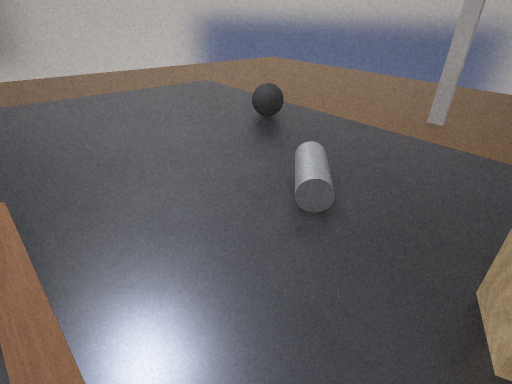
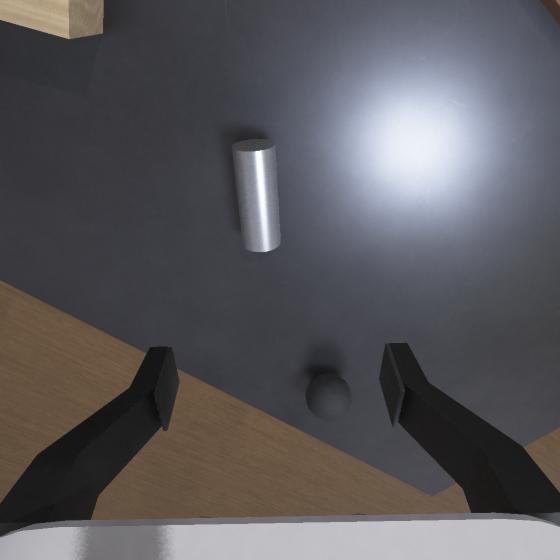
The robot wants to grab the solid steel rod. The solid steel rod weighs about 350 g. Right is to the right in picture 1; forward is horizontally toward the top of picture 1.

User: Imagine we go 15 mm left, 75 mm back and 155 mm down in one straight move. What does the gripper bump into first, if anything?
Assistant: Nothing
